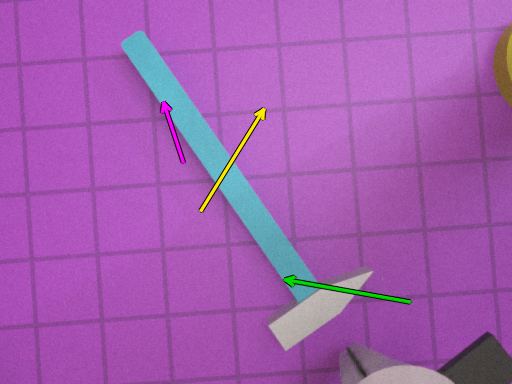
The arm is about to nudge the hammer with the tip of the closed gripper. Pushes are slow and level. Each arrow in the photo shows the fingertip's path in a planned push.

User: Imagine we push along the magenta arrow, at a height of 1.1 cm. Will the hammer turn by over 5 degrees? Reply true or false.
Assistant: false

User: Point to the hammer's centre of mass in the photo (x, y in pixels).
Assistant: (299, 285)
